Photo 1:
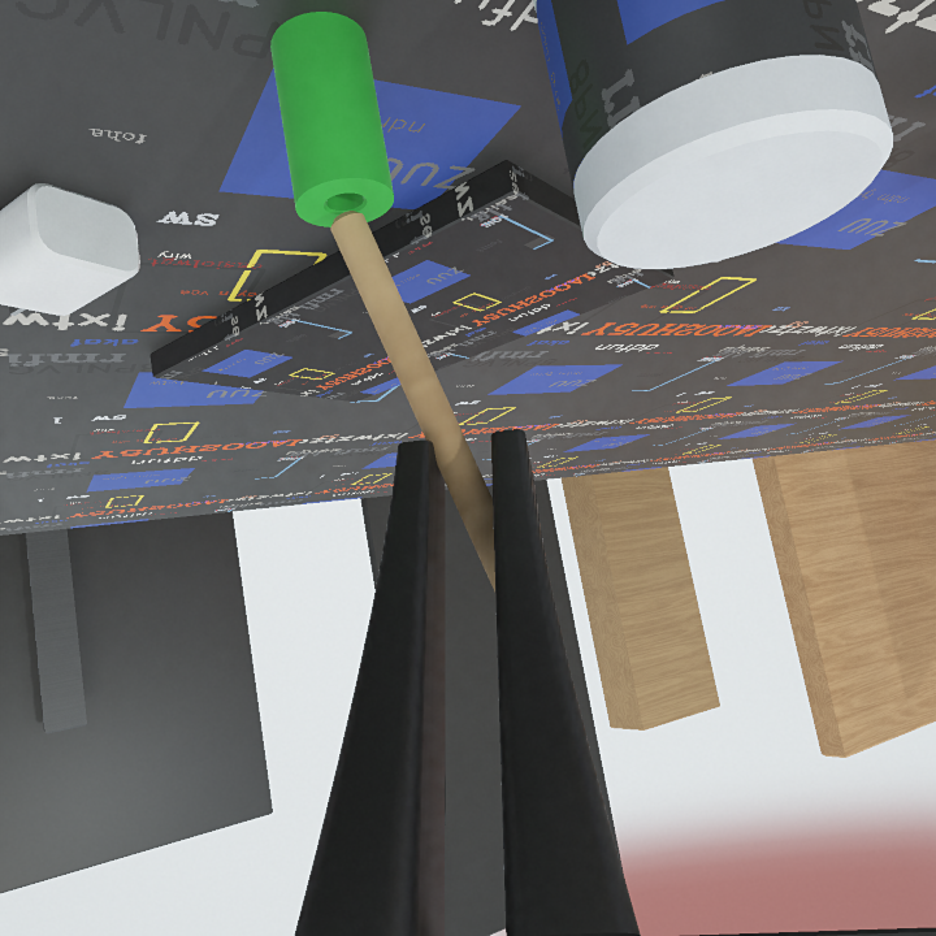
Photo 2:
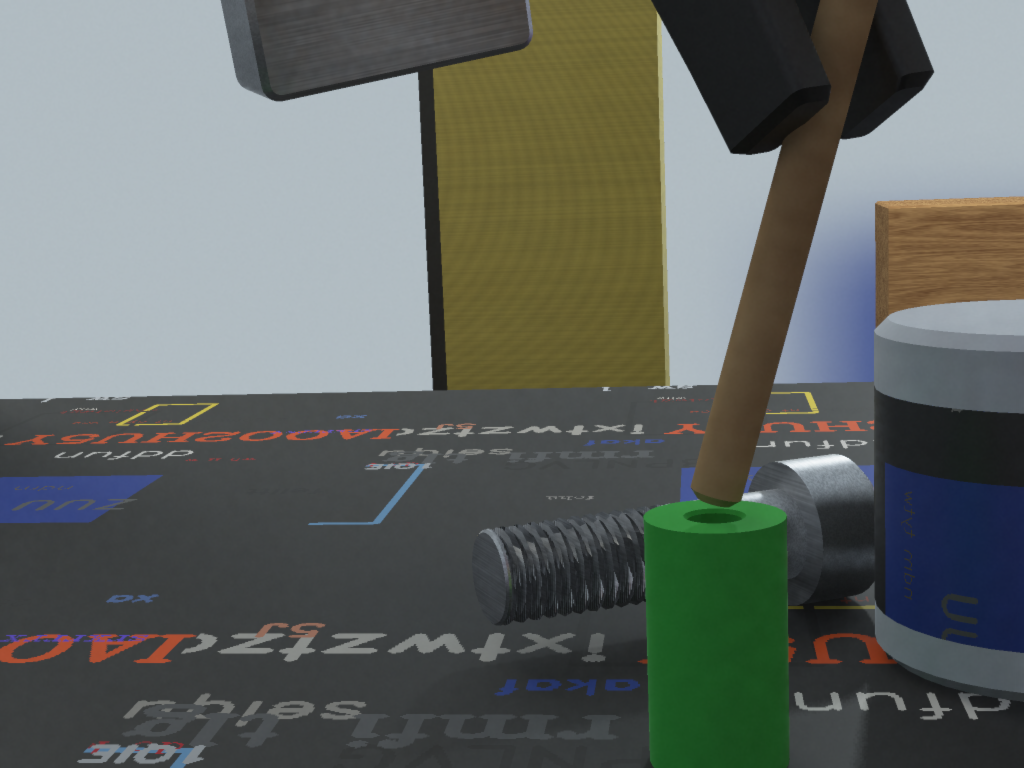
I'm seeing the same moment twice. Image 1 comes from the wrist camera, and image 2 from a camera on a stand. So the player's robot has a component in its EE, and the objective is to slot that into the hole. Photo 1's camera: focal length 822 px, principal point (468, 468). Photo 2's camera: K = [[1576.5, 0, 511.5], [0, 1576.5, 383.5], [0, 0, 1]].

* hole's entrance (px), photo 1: (345, 204)
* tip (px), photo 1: (344, 216)
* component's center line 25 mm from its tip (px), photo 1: (400, 339)
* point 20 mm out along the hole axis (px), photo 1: (362, 306)
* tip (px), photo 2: (713, 501)
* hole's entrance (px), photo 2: (714, 515)
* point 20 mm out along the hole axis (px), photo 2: (711, 361)
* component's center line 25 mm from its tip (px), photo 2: (765, 311)
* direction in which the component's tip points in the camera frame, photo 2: [-0.24, 0.96, 0.16]
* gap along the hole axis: 2.1 mm
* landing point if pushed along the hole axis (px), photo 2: (714, 517)
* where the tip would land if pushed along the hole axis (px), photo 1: (343, 206)
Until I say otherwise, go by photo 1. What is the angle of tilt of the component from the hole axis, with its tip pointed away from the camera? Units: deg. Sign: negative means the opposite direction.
-6
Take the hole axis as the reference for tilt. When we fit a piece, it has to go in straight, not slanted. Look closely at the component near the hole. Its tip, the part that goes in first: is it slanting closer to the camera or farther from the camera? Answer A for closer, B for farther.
A
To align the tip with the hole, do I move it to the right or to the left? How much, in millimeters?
right, 0.5 mm
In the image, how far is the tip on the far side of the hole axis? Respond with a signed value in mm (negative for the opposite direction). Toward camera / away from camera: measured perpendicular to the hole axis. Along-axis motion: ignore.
+0.8
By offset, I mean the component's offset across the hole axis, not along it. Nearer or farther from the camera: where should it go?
nearer
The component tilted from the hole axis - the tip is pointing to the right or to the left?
left
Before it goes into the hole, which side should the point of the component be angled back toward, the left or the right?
It should be angled back toward the right.
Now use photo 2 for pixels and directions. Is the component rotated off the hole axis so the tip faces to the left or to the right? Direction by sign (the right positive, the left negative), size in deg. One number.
-16
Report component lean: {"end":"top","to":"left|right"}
{"end":"top","to":"right"}
